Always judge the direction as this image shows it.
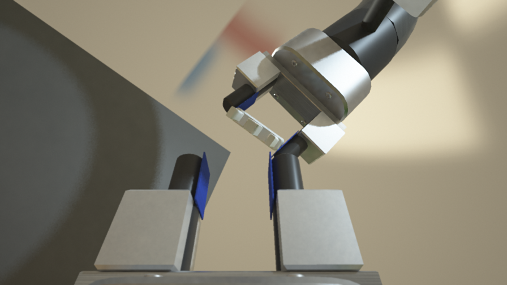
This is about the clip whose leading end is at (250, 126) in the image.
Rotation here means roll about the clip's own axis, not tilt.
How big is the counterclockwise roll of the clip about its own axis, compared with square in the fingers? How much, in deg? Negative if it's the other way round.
10
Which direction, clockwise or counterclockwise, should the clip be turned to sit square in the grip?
Clockwise
